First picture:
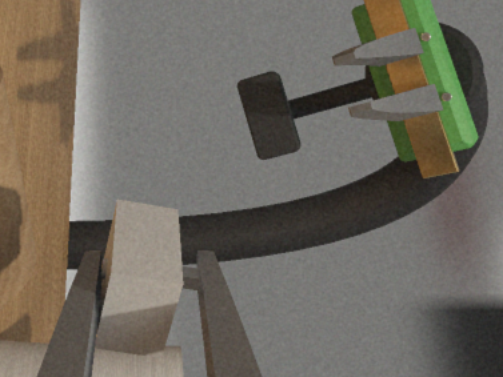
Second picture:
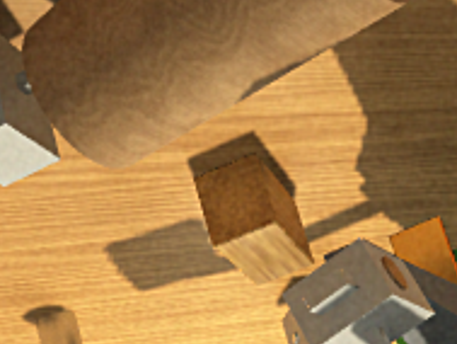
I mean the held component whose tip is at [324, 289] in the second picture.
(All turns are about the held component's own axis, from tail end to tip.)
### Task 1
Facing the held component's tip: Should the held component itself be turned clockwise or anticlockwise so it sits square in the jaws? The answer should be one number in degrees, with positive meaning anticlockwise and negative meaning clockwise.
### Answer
-12

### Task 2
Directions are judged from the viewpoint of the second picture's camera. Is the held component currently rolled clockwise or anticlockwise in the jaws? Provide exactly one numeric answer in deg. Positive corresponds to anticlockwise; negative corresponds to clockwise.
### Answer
12
